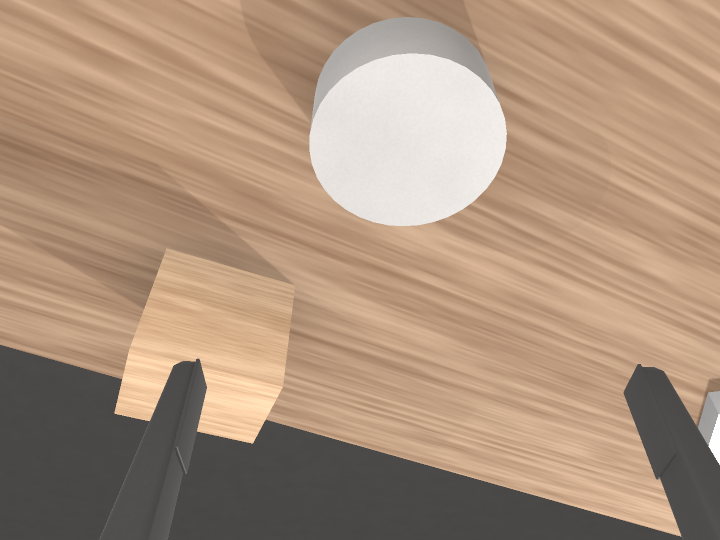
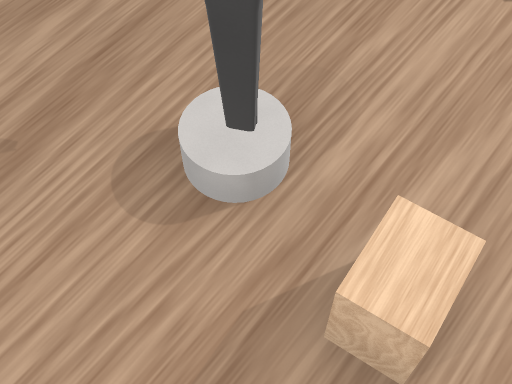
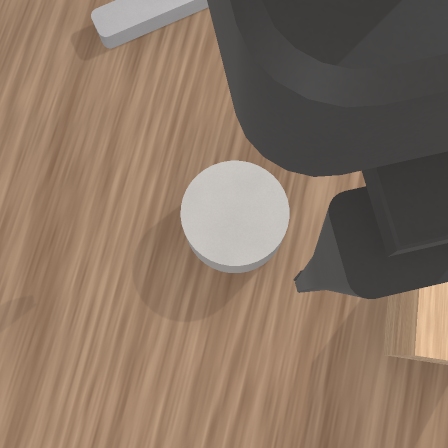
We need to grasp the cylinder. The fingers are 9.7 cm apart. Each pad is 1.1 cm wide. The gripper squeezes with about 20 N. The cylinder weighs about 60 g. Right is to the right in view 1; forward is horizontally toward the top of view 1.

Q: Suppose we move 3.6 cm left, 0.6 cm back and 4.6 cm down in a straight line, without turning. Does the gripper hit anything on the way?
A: No.
